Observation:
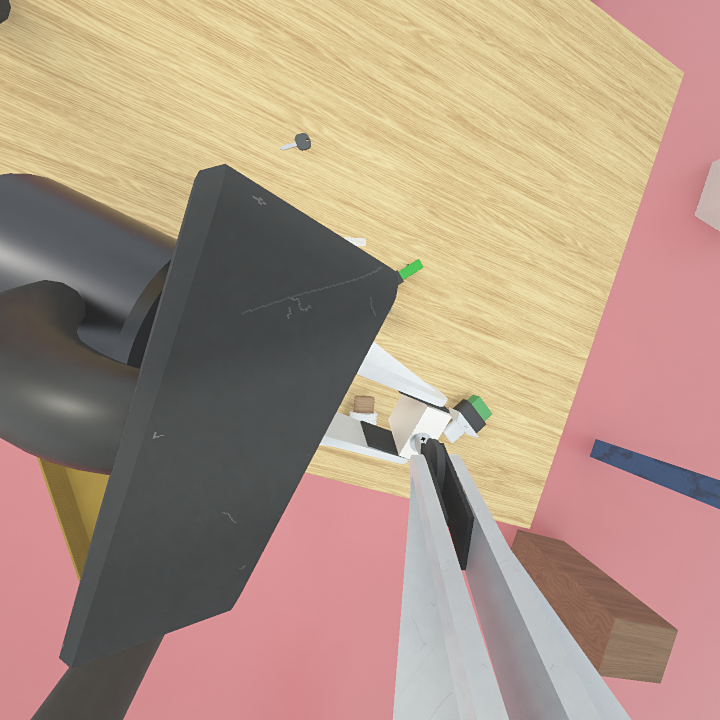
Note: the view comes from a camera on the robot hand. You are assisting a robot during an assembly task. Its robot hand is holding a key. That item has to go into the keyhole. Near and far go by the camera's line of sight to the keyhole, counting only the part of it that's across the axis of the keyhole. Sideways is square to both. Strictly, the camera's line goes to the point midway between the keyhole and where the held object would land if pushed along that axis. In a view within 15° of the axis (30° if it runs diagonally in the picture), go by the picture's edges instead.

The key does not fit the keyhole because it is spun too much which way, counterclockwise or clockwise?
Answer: counterclockwise
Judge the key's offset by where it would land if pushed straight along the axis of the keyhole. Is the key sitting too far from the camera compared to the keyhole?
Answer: No
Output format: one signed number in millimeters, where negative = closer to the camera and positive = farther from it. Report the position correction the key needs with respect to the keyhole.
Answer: 3.9
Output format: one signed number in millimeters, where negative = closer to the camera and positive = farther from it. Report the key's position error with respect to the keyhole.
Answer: -3.9
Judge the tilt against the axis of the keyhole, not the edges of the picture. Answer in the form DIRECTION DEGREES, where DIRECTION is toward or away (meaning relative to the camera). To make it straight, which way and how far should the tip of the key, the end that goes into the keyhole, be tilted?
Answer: toward 15
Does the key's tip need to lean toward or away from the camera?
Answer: It needs to lean toward the camera.
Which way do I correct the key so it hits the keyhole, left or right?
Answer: right
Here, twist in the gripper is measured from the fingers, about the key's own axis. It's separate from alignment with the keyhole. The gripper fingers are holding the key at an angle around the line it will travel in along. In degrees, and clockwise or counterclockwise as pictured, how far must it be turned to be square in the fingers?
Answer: 9 degrees, counterclockwise
